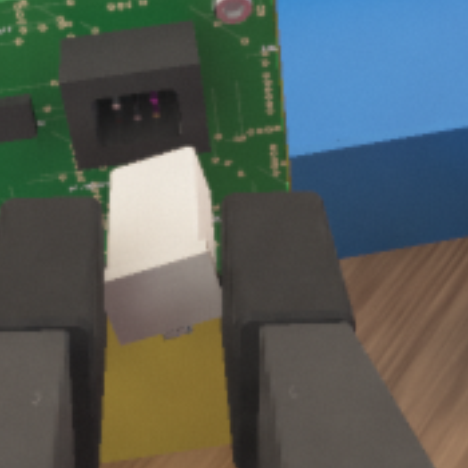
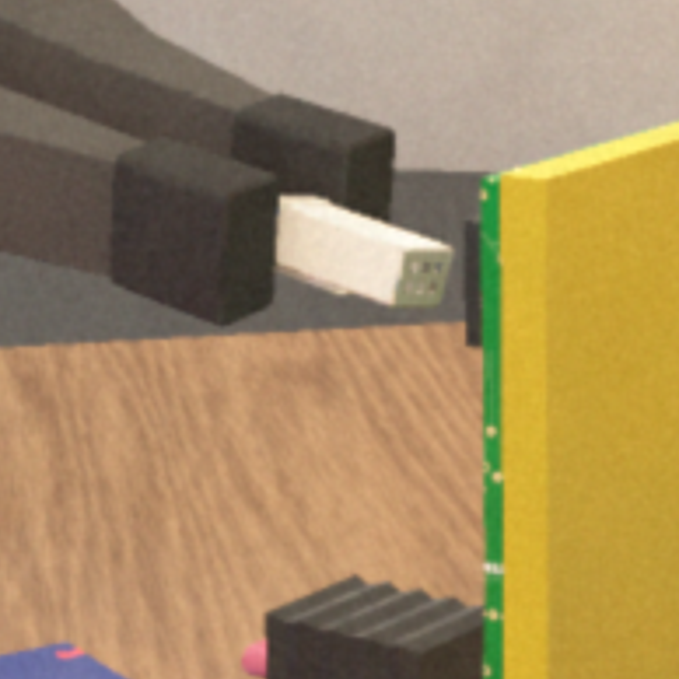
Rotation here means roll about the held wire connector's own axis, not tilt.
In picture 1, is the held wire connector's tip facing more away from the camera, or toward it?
away
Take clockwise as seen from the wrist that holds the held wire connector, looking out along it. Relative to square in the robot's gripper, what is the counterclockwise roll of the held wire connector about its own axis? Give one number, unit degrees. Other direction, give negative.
18
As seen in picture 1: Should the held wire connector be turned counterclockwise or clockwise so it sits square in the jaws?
clockwise
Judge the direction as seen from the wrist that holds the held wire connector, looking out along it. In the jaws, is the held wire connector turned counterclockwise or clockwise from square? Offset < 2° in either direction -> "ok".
counterclockwise
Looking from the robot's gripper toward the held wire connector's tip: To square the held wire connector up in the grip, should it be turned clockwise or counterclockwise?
clockwise
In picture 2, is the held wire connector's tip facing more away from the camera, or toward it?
toward
